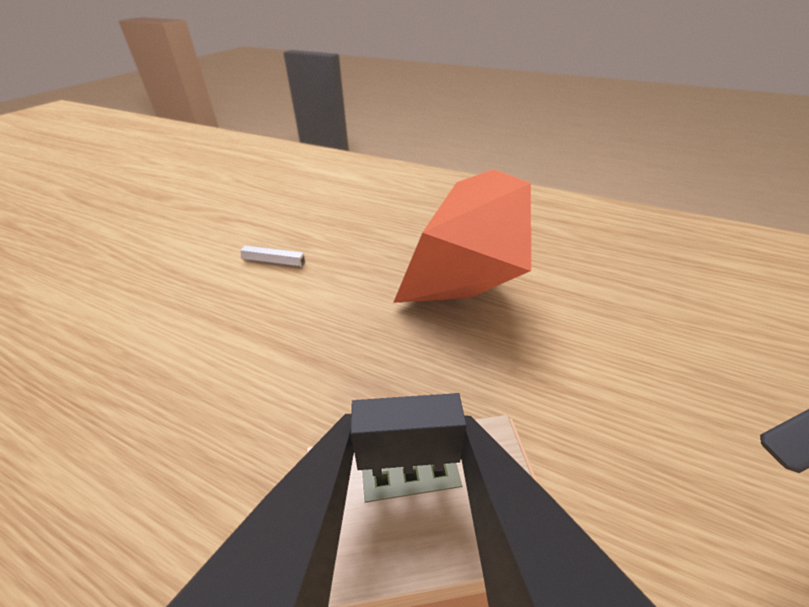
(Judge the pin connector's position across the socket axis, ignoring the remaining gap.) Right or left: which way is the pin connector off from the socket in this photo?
It's off to the left.

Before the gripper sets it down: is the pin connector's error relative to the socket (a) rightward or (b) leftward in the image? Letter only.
b

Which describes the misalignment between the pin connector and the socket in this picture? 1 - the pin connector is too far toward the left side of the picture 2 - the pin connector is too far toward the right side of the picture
1

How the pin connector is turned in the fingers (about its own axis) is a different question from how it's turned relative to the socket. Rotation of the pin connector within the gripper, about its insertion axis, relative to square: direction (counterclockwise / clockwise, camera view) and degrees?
counterclockwise, 5°

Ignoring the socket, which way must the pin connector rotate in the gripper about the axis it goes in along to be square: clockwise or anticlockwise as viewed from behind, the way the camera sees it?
clockwise

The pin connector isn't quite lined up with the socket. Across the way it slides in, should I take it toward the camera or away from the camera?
away

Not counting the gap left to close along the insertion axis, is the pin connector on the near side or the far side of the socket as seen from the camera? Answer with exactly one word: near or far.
near

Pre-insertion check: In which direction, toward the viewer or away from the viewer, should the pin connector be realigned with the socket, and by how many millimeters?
Away from the viewer, 2.0 mm

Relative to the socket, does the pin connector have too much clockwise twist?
Yes.

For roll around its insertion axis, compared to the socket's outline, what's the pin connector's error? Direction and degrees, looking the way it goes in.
Clockwise 4°

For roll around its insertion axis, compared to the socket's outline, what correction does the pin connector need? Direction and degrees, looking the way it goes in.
Counterclockwise 4°
